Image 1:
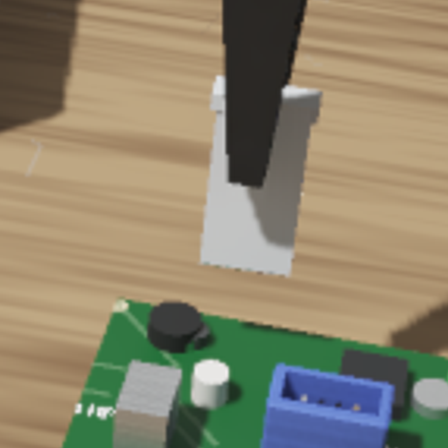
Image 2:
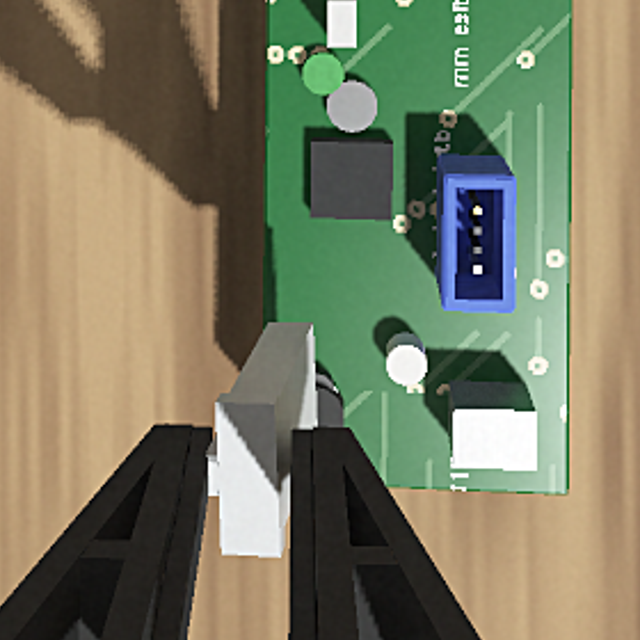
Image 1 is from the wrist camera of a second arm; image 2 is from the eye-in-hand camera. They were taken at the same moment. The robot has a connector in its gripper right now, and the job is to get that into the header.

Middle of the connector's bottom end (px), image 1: (246, 262)
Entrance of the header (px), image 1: (331, 393)
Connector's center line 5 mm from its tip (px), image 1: (250, 226)
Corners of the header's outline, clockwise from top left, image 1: (286, 370), (383, 388), (378, 416), (279, 397)
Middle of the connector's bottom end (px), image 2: (293, 376)
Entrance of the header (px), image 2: (479, 244)
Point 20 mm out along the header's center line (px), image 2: (502, 308)
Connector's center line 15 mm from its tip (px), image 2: (265, 439)
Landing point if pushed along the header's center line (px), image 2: (294, 369)
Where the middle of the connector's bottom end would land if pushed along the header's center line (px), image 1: (244, 274)
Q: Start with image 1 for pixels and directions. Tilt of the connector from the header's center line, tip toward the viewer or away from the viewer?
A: Toward
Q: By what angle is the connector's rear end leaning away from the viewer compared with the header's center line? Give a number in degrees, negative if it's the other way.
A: 7
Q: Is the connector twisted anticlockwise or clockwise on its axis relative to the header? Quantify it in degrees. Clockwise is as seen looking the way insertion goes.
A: 3 degrees anticlockwise
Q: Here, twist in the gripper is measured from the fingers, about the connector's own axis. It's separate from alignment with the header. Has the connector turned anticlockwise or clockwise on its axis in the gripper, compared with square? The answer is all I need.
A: Anticlockwise
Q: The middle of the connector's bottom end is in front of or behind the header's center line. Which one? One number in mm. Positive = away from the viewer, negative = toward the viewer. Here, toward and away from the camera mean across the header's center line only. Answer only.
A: 19
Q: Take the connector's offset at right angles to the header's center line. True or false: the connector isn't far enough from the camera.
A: False
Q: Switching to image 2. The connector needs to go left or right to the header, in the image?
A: Right
